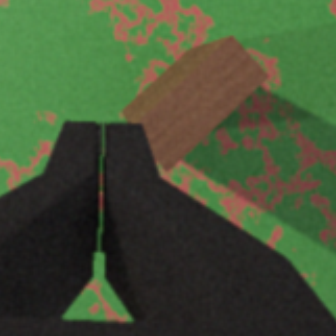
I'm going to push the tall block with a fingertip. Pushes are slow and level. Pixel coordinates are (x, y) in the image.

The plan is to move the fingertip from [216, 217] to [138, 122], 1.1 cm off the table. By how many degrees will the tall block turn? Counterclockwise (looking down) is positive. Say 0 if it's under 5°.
-36
